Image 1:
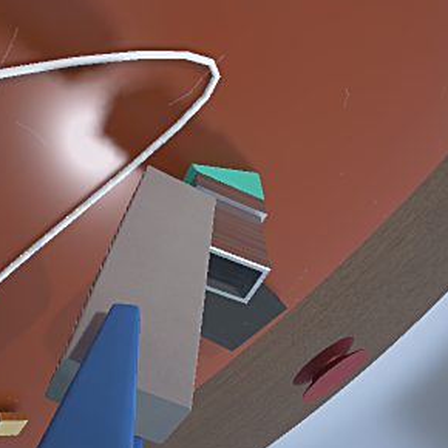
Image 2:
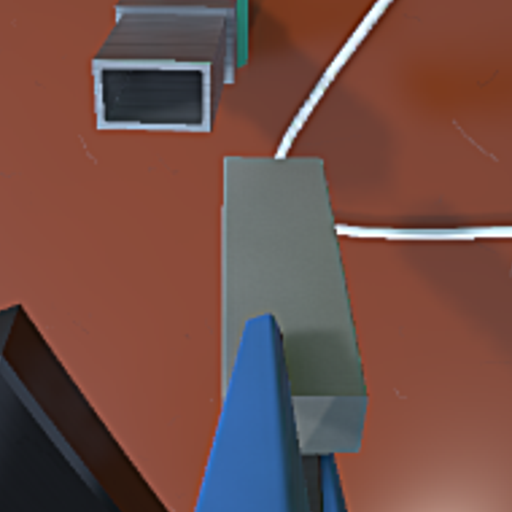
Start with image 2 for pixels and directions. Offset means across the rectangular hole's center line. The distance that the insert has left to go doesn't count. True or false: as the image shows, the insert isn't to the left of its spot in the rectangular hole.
True

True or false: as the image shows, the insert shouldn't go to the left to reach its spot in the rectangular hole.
False

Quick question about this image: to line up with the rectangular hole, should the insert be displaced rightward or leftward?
It should be displaced leftward.

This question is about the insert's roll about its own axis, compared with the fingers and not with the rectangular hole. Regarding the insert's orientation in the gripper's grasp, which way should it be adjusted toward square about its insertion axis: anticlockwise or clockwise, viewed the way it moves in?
Anticlockwise

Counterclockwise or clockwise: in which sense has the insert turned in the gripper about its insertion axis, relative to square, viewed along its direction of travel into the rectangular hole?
Clockwise

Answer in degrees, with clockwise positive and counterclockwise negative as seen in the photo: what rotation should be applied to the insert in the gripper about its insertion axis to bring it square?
-23.7°

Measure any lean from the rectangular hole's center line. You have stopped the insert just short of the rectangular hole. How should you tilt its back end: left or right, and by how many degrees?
Left, 5.0°

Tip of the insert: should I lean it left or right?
Right.

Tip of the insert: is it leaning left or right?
Left.

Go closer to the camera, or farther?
Closer.

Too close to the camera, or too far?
Too far.

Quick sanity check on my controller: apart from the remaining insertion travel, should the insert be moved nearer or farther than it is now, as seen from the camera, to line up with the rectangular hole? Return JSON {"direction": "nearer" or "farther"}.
{"direction": "nearer"}
